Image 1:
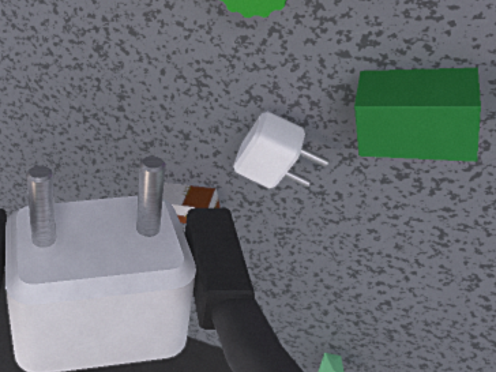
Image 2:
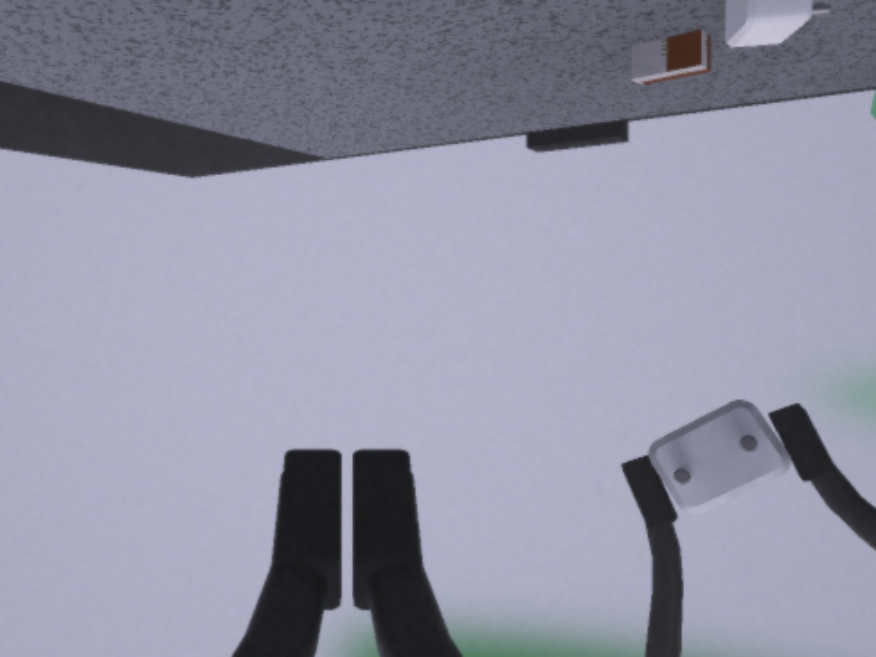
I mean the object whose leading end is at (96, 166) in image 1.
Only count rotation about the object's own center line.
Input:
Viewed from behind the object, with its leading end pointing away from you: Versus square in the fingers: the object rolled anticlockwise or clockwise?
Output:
Clockwise

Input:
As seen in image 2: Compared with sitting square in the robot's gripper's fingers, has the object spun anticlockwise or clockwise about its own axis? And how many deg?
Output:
Anticlockwise, 8 degrees

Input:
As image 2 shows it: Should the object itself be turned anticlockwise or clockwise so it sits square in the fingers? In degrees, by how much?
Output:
Clockwise, 8 degrees

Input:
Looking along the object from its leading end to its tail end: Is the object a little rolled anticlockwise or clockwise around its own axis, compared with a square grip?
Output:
Anticlockwise
